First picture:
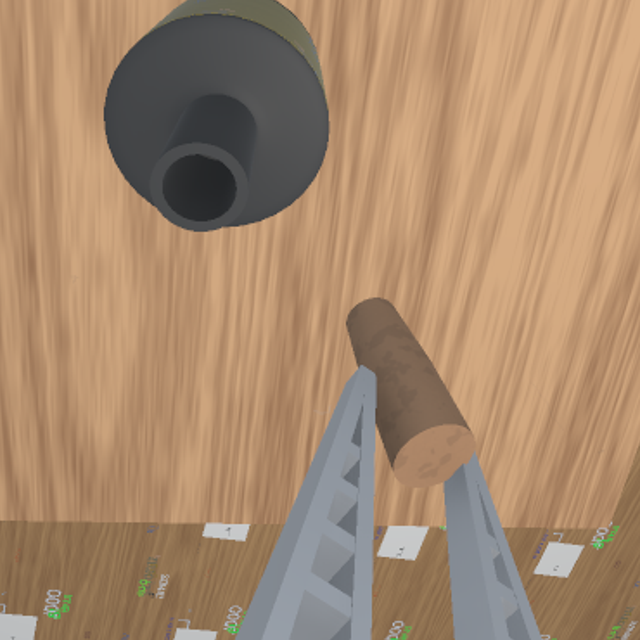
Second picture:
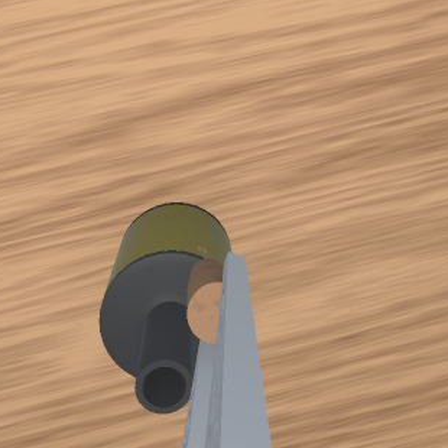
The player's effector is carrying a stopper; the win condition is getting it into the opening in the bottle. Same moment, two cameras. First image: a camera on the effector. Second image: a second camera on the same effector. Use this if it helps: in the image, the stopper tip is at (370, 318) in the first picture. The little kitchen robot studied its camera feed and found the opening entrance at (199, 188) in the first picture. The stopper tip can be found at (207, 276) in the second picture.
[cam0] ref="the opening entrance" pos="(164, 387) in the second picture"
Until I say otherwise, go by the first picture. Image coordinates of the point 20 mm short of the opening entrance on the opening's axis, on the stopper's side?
(185, 231)
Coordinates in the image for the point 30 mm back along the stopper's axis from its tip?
(420, 425)
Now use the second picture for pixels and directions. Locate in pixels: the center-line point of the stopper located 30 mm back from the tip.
(214, 304)
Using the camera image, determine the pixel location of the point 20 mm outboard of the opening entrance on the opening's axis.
(160, 431)
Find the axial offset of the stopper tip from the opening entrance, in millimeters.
7.2 mm
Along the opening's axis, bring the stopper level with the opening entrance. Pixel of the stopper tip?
(207, 266)
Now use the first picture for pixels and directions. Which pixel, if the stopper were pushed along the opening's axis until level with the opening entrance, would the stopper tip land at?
(367, 300)
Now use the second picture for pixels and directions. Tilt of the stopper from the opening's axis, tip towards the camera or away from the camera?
away
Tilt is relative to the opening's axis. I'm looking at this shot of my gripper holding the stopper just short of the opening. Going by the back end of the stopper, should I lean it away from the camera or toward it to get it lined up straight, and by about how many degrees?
Away from the camera, 13°
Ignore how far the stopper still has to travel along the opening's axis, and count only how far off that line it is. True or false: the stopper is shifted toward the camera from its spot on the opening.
True
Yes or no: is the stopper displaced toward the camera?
Yes
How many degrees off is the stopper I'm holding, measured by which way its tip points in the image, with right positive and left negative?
-2°
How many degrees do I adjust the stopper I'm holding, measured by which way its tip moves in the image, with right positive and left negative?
2°
